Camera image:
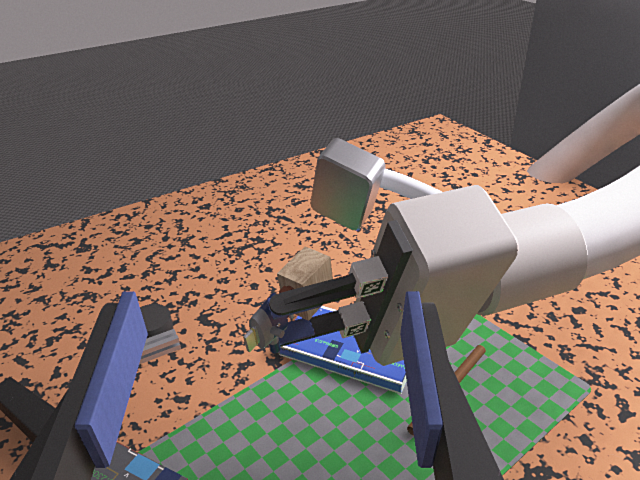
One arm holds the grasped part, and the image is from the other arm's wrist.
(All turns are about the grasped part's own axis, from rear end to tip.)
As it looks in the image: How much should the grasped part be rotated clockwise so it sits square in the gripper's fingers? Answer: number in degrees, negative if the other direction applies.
18
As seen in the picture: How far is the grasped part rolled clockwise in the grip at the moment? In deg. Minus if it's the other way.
-18
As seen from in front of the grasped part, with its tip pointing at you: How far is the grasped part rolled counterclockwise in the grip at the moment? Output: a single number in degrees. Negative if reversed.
18
